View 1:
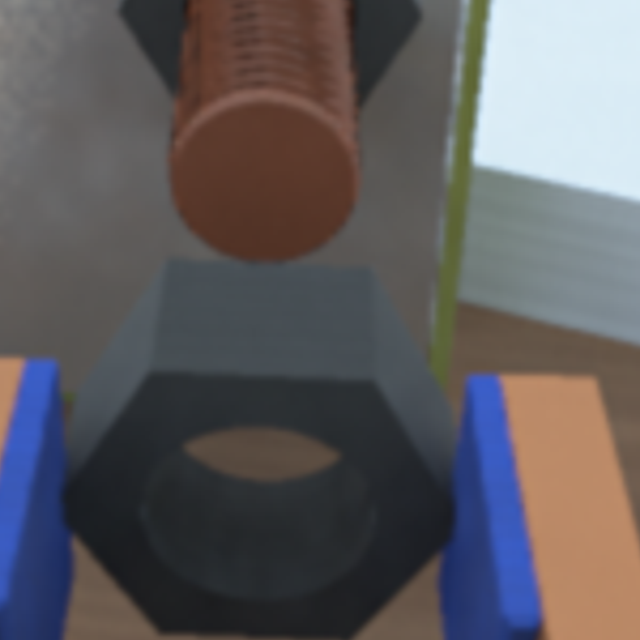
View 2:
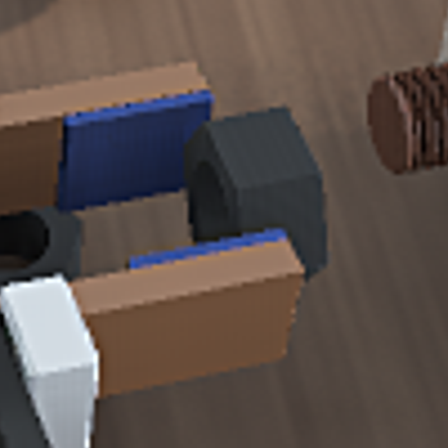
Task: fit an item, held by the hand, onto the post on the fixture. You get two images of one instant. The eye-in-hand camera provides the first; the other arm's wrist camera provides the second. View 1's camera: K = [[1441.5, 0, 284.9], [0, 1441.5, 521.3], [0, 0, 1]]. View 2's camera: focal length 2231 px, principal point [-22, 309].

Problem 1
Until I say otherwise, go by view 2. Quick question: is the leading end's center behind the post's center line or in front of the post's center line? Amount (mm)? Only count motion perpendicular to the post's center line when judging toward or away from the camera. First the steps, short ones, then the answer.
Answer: View 2: leading end at [295, 196], post at [386, 126]
View 1: leading end at [265, 400], post at [264, 184]
Let g be the gap along the axis, d the offset away from view 2's camera, and s the offset downward in view 2
s ≈ 7.5 mm
In view 2 it looks 15.9 mm out along the axis: 0.93 g + 0.38 d = 15.9
In view 1 it looks 0.6 mm across the axis (right is positive): -0.65 d + 0.76 s = 0.6
Solving: g = 13.9 mm, d = 7.8 mm
Final answer: behind, 7.8 mm
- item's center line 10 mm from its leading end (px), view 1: [260, 485]
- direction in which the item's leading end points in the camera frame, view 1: [0.03, -0.68, 0.73]
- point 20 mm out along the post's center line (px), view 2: [265, 152]
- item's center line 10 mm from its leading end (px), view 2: [234, 208]
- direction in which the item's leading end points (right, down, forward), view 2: [0.96, -0.20, 0.18]
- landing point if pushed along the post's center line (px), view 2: [377, 178]
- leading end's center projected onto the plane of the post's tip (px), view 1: [267, 298]
